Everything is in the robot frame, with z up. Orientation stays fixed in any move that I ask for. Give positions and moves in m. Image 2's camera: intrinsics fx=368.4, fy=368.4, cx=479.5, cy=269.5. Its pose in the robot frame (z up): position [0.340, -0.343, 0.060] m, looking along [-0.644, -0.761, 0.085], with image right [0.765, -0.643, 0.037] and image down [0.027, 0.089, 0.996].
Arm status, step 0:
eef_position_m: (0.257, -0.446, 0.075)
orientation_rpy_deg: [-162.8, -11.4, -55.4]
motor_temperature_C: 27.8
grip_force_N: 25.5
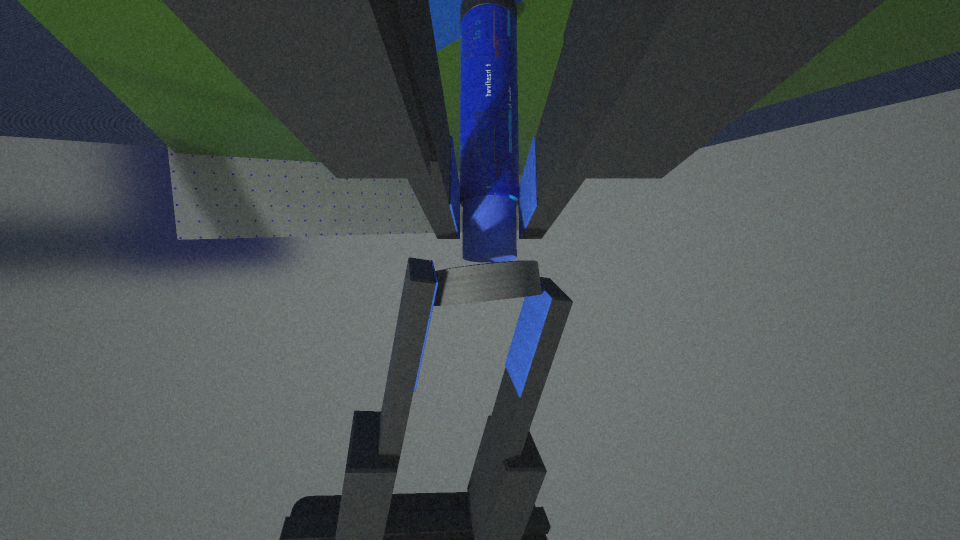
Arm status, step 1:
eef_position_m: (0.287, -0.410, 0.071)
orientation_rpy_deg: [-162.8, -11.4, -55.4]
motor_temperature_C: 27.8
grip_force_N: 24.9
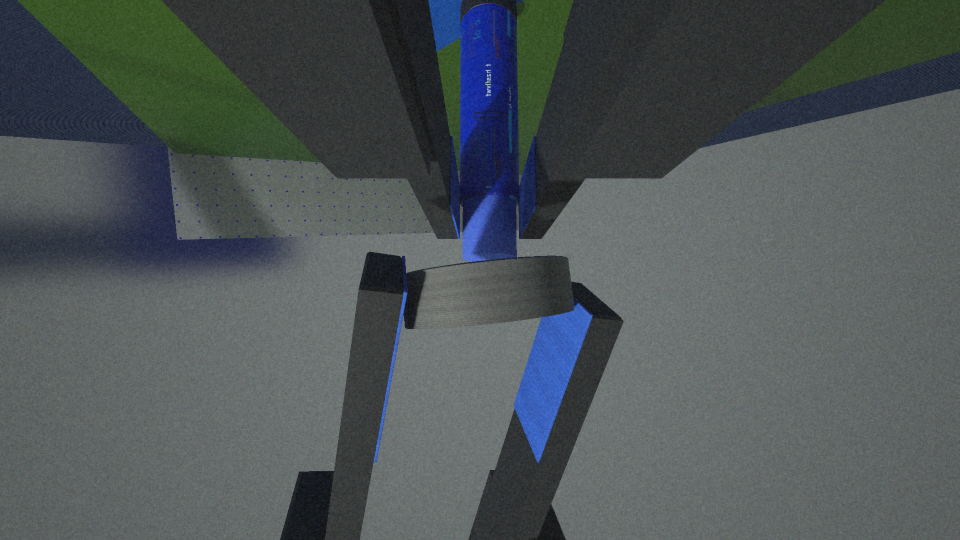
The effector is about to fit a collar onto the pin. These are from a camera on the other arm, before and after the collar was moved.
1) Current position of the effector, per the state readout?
(0.287, -0.410, 0.071)

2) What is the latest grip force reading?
24.9 N

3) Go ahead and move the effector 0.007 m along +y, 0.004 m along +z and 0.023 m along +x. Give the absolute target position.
(0.310, -0.403, 0.075)
